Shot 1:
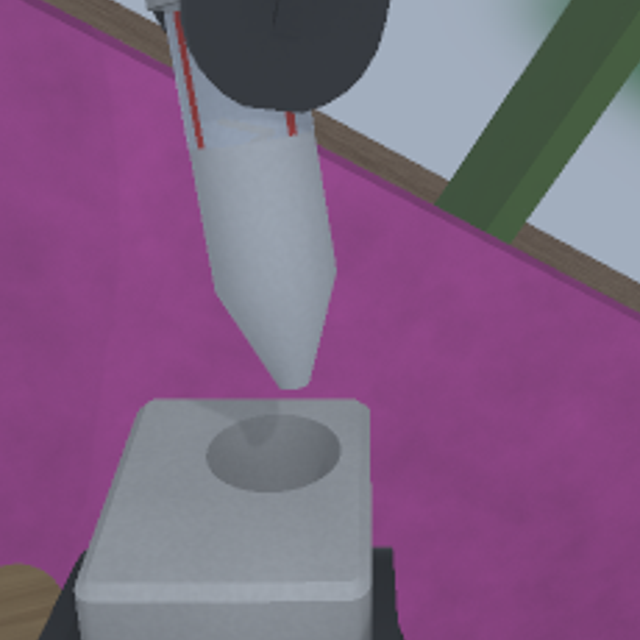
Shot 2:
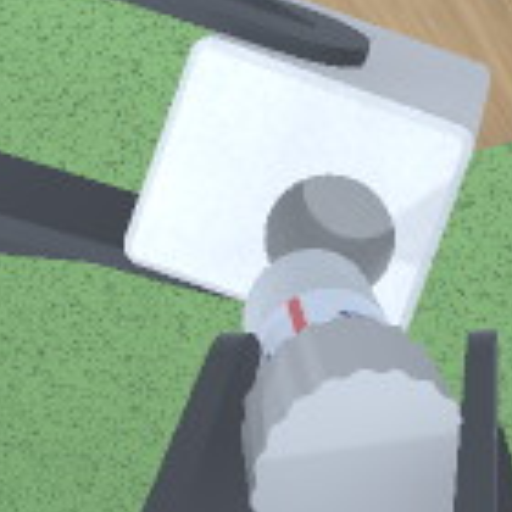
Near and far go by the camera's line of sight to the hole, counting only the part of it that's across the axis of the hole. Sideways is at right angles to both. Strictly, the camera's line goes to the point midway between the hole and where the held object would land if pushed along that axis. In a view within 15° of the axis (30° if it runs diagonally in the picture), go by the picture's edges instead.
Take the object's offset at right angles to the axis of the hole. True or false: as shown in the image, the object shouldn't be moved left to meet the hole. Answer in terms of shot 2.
True
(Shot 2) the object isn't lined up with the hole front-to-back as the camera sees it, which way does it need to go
forward, toward the camera
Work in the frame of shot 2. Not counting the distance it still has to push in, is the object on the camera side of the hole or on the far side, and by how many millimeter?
On the far side, 3 mm.
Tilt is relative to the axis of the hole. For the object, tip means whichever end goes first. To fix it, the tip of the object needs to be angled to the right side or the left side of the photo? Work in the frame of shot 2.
It needs to be angled to the right side.
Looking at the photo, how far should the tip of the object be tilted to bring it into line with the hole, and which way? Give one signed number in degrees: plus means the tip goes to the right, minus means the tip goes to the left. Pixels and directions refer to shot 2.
11.8°
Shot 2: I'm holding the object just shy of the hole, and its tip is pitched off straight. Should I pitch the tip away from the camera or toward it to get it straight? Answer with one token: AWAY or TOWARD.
TOWARD
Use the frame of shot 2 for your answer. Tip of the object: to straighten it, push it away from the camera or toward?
Toward
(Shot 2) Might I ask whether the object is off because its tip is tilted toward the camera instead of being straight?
No
